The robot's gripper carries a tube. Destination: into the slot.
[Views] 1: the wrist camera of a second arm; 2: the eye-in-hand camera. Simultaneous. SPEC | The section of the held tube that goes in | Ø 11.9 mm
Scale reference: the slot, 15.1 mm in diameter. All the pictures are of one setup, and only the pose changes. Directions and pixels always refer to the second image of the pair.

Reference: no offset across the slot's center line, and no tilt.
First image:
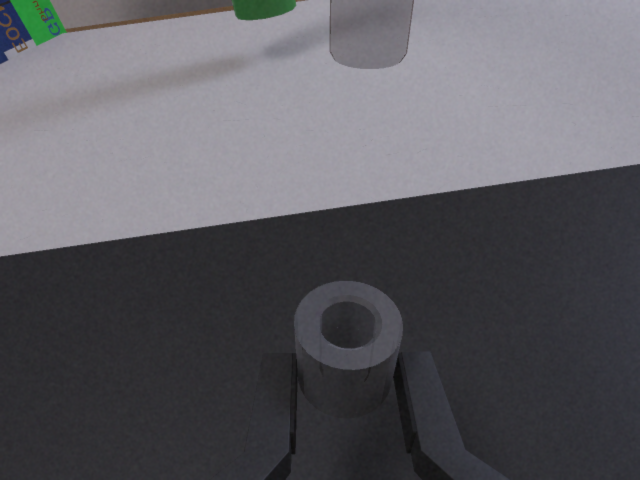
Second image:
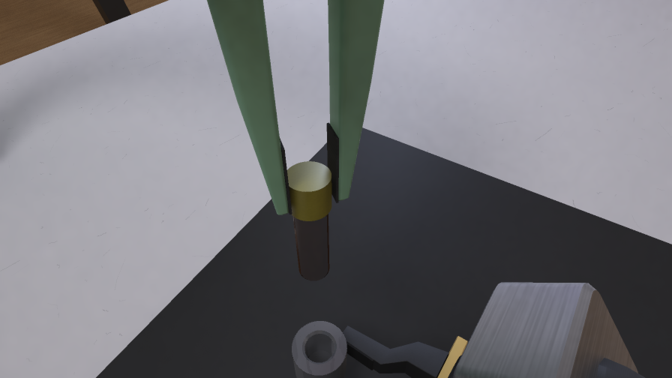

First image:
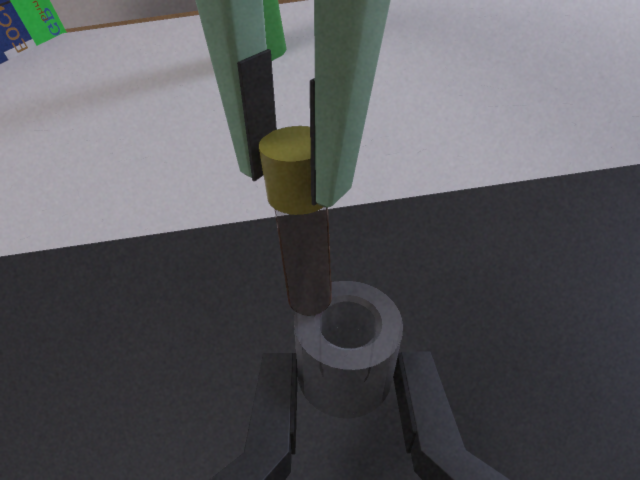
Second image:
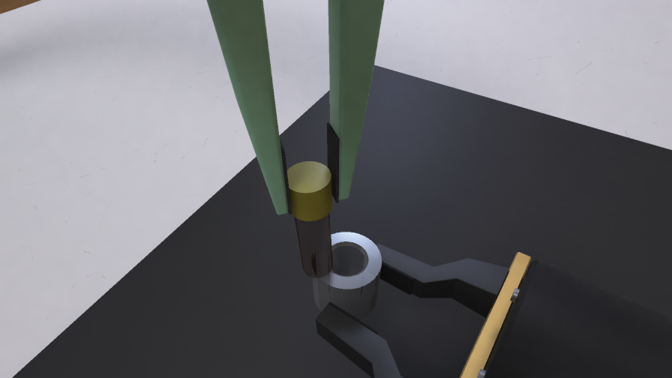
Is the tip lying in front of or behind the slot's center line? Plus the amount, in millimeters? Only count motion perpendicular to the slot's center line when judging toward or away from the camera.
In front, 3.8 mm
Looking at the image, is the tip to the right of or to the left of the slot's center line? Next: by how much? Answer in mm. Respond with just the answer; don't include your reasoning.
Left, 11.5 mm
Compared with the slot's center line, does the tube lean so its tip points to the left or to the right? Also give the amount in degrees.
Right, 1.8°
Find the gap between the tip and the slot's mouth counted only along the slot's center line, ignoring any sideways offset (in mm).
0.4 mm

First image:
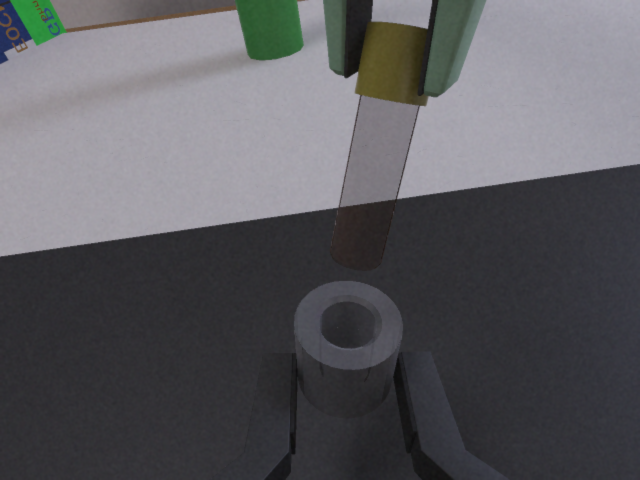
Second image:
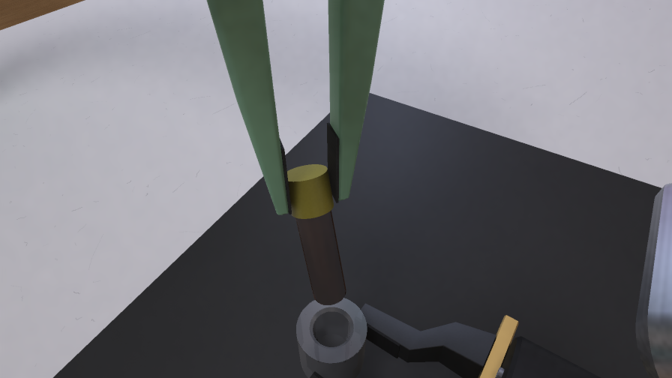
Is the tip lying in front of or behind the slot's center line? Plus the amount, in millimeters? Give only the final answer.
Behind, 1.0 mm
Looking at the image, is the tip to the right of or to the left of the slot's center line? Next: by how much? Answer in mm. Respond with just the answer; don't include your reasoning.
Left, 0.3 mm
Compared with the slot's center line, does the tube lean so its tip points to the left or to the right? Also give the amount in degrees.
Right, 8.8°
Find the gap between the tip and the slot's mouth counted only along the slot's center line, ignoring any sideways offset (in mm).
21.7 mm

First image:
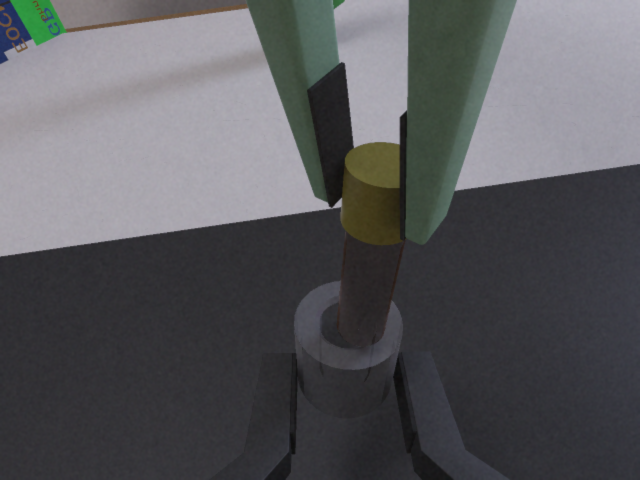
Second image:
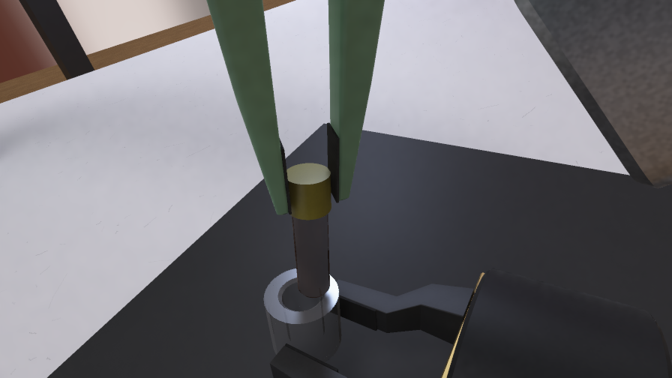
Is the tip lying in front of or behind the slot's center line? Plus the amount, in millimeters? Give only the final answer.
In front, 0.8 mm
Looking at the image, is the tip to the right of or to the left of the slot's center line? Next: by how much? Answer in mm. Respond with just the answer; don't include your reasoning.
Right, 5.0 mm
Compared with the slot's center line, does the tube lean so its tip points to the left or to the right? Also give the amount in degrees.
Left, 2.0°
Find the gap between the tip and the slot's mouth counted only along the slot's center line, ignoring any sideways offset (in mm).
3.0 mm
